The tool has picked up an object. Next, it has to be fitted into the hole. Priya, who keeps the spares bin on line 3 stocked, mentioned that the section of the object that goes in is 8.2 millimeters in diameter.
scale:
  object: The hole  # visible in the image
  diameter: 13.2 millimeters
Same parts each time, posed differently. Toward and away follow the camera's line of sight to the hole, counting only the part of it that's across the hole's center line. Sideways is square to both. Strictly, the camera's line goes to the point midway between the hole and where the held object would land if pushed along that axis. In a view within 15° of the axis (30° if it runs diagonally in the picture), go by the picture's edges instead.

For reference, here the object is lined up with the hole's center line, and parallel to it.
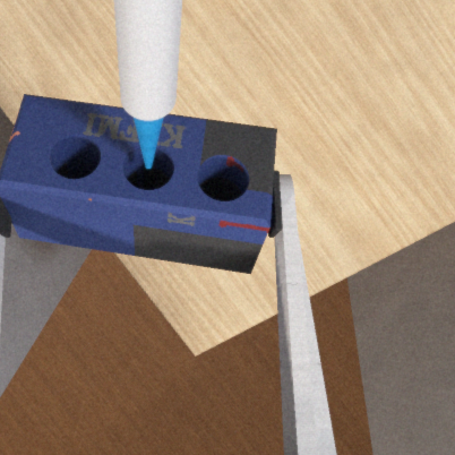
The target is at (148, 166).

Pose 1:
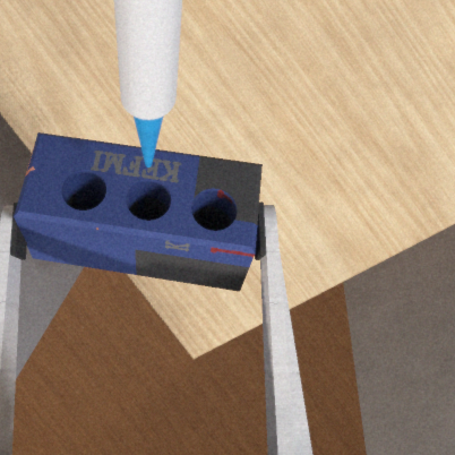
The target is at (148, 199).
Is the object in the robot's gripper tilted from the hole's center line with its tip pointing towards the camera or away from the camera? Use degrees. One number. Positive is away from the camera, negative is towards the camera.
0
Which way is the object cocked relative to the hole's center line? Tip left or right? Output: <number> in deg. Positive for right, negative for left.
0
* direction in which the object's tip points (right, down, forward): [0.01, 0.51, 0.86]

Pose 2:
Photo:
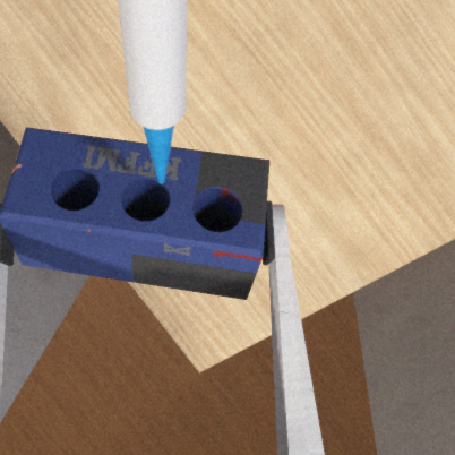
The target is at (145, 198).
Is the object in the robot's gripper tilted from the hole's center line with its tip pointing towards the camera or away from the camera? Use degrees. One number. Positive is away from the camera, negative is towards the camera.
-2
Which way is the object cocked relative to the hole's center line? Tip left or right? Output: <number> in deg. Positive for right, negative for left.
+2
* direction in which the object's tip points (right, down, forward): [0.05, 0.56, 0.82]

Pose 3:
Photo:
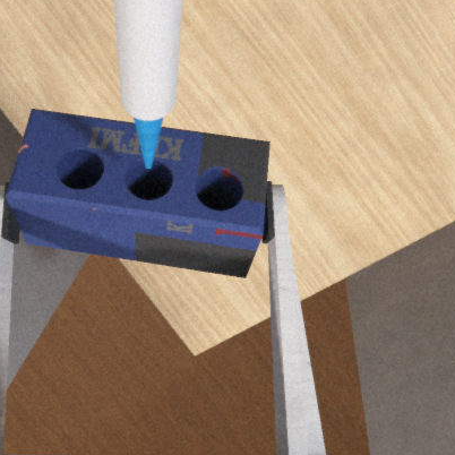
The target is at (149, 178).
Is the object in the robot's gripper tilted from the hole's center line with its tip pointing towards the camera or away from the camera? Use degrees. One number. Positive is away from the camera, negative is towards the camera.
0
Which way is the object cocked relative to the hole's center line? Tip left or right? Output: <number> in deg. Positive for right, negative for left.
0
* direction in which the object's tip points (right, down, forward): [0.01, 0.52, 0.86]

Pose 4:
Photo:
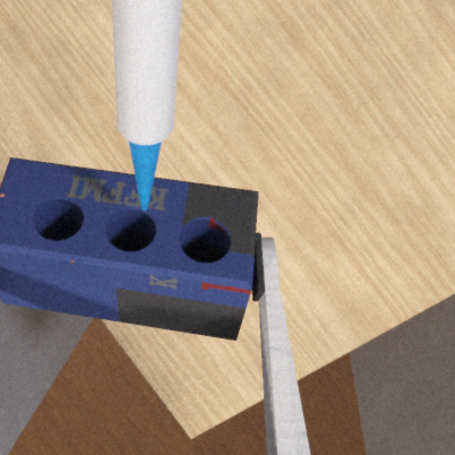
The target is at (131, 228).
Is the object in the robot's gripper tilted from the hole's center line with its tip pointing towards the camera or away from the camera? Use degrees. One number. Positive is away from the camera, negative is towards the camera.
-3
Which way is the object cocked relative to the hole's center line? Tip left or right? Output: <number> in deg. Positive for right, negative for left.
-1
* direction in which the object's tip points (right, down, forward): [-0.01, 0.65, 0.76]

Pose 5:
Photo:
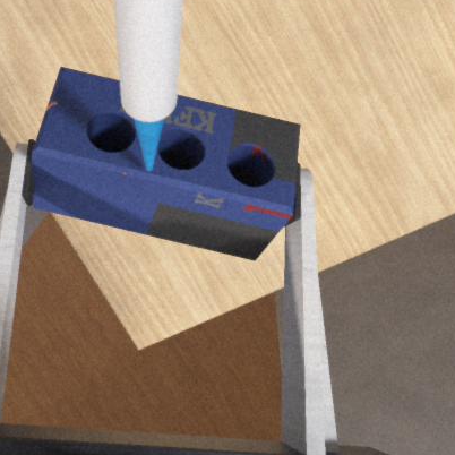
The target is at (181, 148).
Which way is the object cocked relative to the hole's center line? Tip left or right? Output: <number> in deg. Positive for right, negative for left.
+8
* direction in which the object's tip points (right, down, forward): [0.01, 0.52, 0.85]

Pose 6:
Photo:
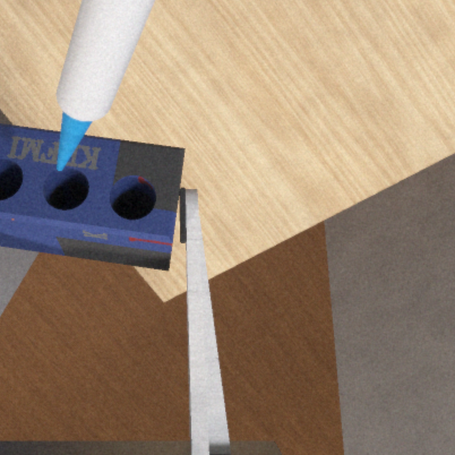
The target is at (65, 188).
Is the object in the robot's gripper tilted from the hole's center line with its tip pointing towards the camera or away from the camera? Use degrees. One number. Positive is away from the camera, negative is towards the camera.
-2
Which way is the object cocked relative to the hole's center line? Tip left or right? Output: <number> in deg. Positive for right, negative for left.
-18
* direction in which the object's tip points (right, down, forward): [-0.27, 0.52, 0.81]

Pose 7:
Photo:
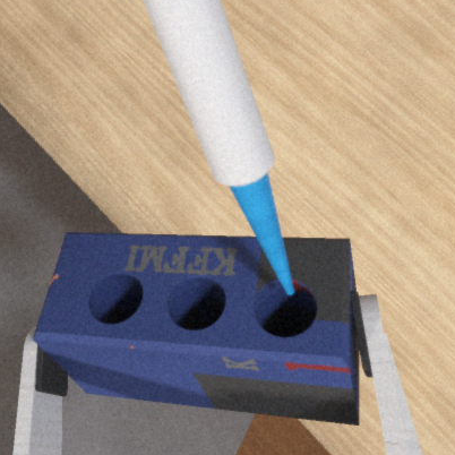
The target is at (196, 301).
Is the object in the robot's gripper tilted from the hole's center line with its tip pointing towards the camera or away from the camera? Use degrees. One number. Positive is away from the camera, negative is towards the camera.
-21
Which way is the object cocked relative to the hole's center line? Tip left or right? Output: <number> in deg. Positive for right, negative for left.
0
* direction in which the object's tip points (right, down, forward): [0.36, 0.84, 0.41]
